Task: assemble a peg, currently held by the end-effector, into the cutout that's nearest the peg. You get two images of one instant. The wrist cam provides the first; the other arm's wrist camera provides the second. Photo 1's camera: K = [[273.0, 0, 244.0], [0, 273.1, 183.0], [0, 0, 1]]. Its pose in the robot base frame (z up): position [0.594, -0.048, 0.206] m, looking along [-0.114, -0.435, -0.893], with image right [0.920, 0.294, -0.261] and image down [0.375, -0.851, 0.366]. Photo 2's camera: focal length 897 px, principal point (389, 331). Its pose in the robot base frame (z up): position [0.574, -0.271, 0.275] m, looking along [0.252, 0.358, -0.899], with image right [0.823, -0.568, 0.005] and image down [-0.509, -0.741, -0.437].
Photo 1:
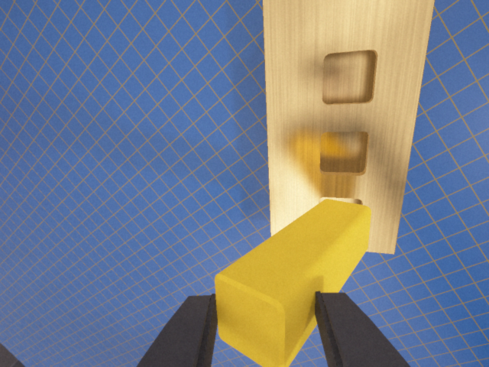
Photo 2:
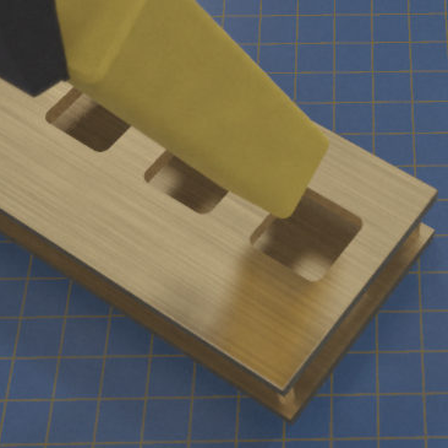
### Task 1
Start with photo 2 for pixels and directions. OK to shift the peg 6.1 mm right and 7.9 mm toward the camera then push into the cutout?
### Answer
Not yet. Tilt the peg's rear end 19.8 degrees right and 12.6 degrees away from the camera, pivoting on its tip. Then make that move, and push it straight in.

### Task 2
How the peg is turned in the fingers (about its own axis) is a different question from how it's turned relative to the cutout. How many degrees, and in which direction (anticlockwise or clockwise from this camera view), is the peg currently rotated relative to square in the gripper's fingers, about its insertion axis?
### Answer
1.9°, clockwise

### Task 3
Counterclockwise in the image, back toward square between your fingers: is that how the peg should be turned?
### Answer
Yes

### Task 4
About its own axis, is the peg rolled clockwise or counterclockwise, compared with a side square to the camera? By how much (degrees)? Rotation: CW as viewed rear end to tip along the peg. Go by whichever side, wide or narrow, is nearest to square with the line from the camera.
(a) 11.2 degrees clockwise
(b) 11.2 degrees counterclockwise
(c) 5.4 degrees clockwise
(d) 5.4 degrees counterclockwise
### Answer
b
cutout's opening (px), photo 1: (339, 216)
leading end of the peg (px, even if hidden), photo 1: (345, 223)
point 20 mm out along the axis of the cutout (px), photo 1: (340, 232)
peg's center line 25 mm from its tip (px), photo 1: (328, 240)
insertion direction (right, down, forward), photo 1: [0.26, -0.37, 0.89]
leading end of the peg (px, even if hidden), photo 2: (275, 163)
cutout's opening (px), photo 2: (306, 231)
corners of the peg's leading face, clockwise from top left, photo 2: (262, 110), (329, 142), (287, 218), (222, 183)
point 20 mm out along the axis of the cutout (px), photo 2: (301, 195)
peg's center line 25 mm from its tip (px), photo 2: (237, 131)
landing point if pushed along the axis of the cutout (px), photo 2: (284, 214)
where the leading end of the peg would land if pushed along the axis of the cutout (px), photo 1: (342, 203)
